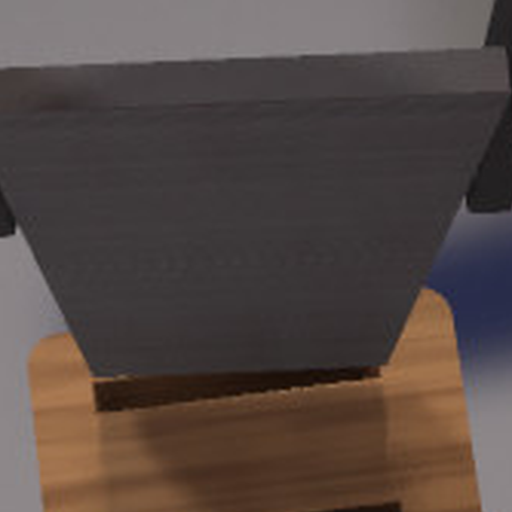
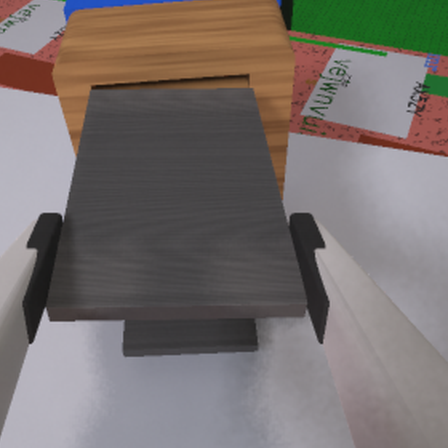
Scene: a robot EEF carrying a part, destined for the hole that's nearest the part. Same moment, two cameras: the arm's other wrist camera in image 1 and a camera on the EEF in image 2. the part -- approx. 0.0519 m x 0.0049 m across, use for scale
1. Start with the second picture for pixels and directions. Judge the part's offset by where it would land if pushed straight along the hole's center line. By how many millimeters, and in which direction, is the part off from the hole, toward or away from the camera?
2.0 mm toward the camera
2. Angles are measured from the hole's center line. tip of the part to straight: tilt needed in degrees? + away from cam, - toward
-3.6°
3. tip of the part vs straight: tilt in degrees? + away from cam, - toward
+3.6°
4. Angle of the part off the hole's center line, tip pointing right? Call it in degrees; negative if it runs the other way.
-0.8
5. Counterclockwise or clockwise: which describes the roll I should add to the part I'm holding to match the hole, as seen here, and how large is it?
Counterclockwise, 4.7°.
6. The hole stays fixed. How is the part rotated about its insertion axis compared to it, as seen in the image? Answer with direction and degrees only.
clockwise 4.7 degrees
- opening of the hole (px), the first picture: [237, 380]
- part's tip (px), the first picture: [239, 359]
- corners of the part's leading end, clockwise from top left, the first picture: [92, 352], [384, 339], [386, 366], [93, 378]
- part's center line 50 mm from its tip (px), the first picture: [238, 232]
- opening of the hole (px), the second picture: [170, 87]
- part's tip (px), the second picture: [171, 95]
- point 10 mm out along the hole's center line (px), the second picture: [170, 105]
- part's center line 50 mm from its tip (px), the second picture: [174, 202]
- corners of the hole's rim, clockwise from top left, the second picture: [90, 86], [249, 74], [249, 89], [93, 100]
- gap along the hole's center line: 7.2 mm
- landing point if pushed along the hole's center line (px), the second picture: [172, 82]
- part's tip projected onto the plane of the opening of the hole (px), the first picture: [240, 369]
